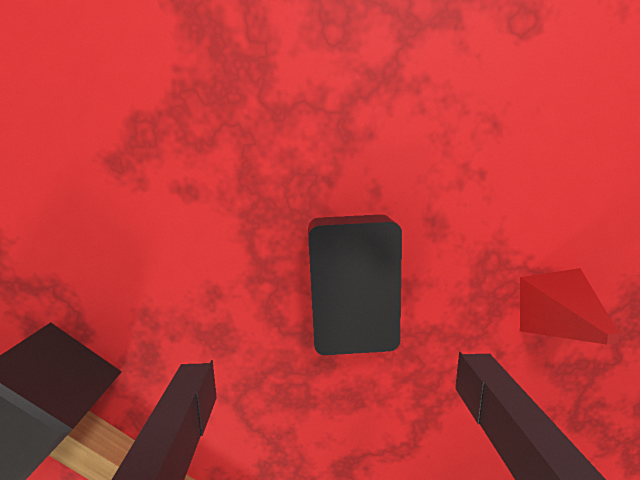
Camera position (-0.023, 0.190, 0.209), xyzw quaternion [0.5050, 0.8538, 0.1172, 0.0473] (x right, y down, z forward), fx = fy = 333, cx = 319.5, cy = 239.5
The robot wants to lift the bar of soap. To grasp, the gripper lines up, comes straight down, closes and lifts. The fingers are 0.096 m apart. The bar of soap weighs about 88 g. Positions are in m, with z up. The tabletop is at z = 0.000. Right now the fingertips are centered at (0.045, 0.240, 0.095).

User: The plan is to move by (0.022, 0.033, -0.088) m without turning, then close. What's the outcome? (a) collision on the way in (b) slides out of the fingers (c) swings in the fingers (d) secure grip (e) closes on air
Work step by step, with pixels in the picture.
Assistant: Open fingertips: (280, 339) and (421, 334)
Their height above the table: 0.008 m
Way in: clear.
The fingers overlap it by 0.017 m from their tips.
Width at the pads: 0.053 m
Once gripped, the pads press on it head-on.
Weight: about 88 g
Center of mass: (353, 284), 0.039 m horizontally from the middle of where it's gripped
The pads can hold that.
Answer: d
